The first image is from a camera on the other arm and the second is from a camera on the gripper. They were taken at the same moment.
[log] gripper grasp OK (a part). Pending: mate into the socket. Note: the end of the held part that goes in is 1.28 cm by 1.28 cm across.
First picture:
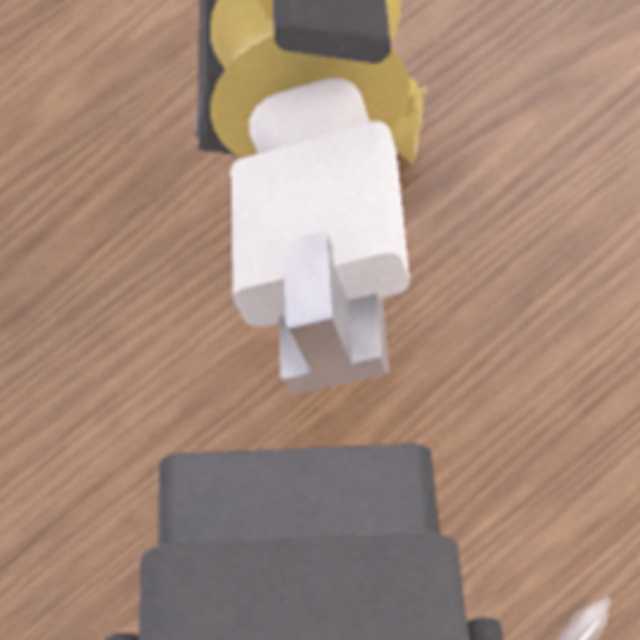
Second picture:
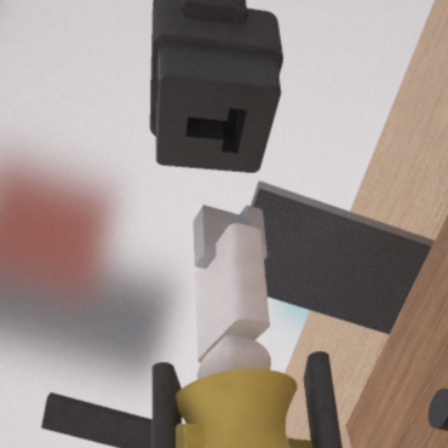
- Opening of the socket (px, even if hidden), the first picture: (298, 515)
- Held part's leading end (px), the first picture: (324, 355)
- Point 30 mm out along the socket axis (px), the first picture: (288, 300)
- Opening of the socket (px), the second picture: (214, 129)
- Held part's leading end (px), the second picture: (223, 218)
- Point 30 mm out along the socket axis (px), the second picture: (220, 232)
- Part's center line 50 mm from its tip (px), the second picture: (237, 433)
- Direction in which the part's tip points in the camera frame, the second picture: [-0.07, -0.90, 0.43]
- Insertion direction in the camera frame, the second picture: [-0.07, -0.90, 0.43]
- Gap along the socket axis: 22.9 mm
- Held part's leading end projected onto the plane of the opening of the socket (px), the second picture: (219, 143)
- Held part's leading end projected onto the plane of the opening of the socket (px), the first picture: (334, 521)

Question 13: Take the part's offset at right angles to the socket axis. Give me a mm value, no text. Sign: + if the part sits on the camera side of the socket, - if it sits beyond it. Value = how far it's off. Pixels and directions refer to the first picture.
-1.7

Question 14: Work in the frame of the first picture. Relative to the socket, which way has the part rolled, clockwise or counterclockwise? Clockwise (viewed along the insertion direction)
Clockwise

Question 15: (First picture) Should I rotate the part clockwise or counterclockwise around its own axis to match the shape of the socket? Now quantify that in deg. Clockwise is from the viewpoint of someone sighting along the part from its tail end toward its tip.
Counterclockwise, 16°

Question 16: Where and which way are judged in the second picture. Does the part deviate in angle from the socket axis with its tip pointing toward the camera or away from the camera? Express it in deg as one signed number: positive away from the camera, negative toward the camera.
0

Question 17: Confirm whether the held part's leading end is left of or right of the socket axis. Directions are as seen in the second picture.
Right
